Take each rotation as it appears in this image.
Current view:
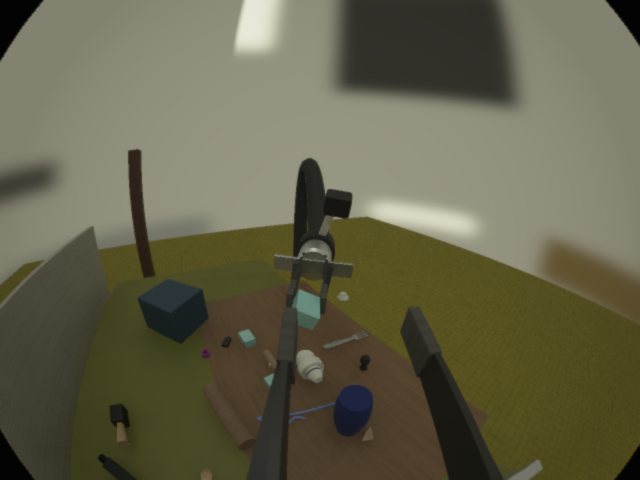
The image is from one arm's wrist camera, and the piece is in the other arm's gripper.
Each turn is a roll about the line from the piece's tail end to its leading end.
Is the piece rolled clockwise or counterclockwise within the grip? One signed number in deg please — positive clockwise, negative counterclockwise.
20
